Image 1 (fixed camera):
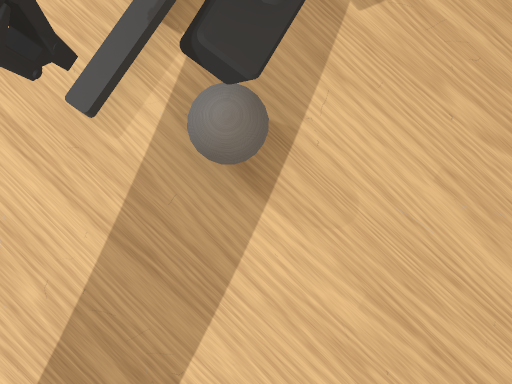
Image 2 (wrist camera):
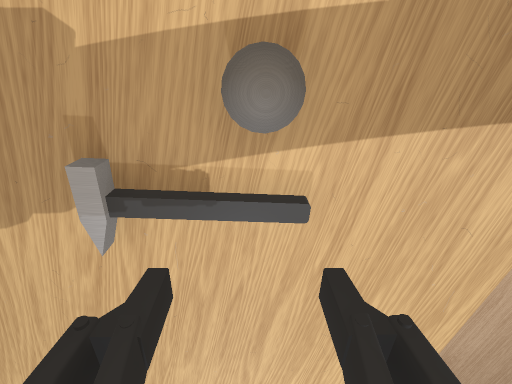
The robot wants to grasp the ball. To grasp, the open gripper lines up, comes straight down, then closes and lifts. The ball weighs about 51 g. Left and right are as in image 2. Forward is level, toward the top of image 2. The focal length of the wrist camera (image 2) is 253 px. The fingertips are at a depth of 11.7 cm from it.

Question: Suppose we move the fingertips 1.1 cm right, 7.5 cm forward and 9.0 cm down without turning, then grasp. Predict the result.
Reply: It's held firmly, and lifts cleanly.

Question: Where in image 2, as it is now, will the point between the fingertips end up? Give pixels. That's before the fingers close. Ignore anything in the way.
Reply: [263, 93]

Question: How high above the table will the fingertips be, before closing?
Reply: 2.7 cm

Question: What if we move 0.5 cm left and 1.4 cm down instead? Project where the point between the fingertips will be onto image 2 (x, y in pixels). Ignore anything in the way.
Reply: [236, 263]

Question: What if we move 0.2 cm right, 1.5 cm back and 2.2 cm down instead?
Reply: [251, 274]

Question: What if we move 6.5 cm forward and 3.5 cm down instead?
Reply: [245, 126]

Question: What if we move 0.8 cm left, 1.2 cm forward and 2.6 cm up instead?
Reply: [222, 315]
